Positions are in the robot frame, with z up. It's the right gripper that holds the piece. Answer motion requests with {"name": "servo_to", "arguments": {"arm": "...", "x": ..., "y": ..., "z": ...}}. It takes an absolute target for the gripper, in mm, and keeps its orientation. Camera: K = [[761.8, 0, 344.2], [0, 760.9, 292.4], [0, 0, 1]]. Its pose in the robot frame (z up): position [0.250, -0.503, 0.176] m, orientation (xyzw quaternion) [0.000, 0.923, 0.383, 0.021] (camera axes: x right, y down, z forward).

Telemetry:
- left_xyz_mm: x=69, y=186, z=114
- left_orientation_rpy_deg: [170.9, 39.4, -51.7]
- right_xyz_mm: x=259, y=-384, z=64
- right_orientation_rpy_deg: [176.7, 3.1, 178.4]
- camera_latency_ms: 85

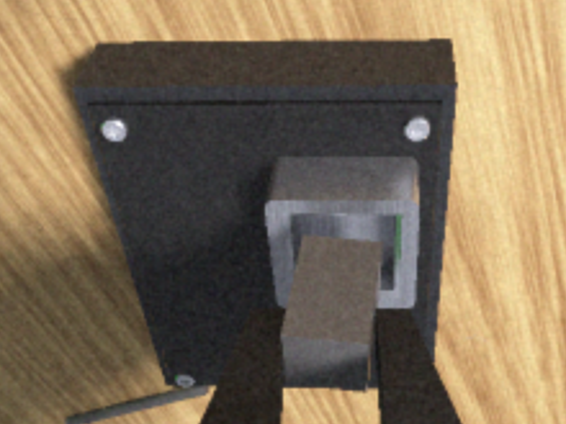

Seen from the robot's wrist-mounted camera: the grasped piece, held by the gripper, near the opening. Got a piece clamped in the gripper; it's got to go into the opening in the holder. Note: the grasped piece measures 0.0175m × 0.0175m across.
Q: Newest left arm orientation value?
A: [170.9, 39.4, -51.7]
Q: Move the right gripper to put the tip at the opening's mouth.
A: {"name": "servo_to", "arguments": {"arm": "right", "x": 259, "y": -379, "z": 57}}
